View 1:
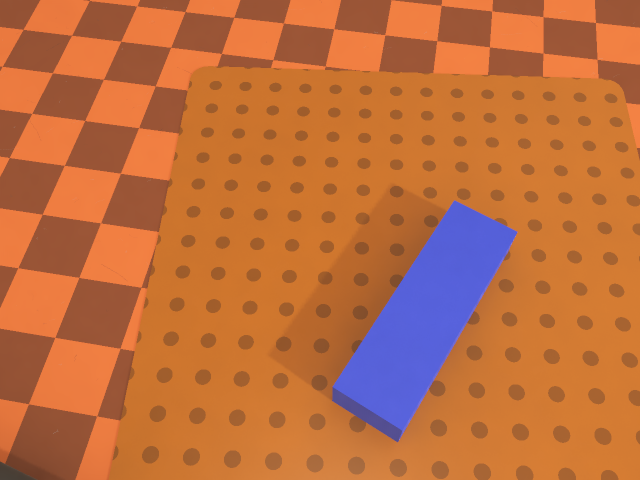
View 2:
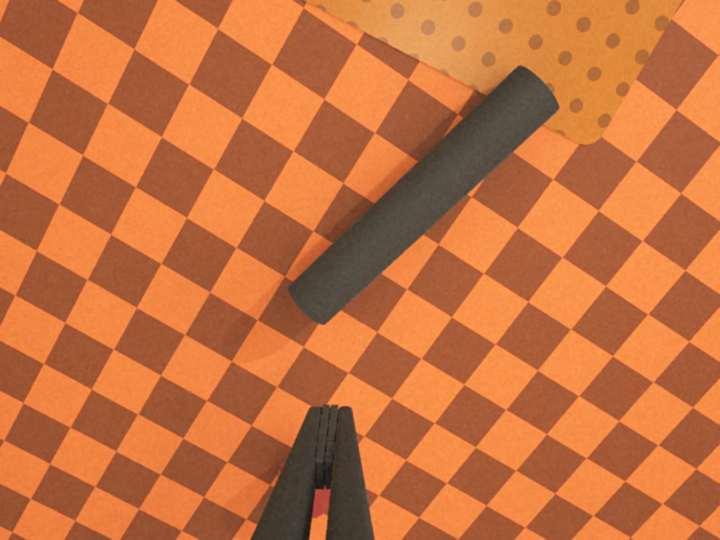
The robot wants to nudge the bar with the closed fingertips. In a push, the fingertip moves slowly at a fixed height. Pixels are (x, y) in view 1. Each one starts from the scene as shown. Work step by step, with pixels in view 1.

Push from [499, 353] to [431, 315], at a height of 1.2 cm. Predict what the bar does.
Center of mass: [427, 313]
The line of the push goes through the center of mass.
That leaves almost no lever to turn it.
Answer: It slides along with almost no turn.

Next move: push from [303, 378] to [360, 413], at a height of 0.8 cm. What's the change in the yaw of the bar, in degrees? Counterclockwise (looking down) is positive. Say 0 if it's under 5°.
Center of mass: [427, 313]
Looking along the push, its line passes 6.4 cm right of the center of mass.
Pushing on the right turns it counterclockwise.
Answer: 15

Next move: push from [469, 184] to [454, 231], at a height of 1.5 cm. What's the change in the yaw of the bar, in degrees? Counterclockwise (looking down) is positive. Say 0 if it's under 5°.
Center of mass: [427, 313]
The line of the push goes through the center of mass.
That leaves almost no lever to turn it.
Answer: 0

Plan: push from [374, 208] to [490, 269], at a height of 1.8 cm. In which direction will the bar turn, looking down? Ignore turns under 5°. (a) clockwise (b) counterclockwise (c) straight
Center of mass: [427, 313]
Looking along the push, its line passes 3.8 cm left of the center of mass.
Pushing on the left turns it clockwise.
Answer: a

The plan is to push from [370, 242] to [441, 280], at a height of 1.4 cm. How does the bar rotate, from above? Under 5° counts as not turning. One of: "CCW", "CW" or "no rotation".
Center of mass: [427, 313]
Looking along the push, its line passes 2.0 cm left of the center of mass.
Pushing on the left turns it clockwise.
Answer: CW

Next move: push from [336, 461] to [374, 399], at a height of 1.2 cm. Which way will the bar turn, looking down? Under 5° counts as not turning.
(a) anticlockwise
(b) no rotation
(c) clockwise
Center of mass: [427, 313]
The line of the push goes through the center of mass.
That leaves almost no lever to turn it.
Answer: b

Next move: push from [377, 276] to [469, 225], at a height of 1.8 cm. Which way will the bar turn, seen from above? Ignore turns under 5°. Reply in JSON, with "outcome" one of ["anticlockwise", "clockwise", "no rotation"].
Center of mass: [427, 313]
Looking along the push, its line passes 2.9 cm left of the center of mass.
Pushing on the left turns it clockwise.
Answer: {"outcome": "clockwise"}

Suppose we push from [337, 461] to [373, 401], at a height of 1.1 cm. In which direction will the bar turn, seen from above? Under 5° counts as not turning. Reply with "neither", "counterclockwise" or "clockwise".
Center of mass: [427, 313]
The line of the push goes through the center of mass.
That leaves almost no lever to turn it.
Answer: neither
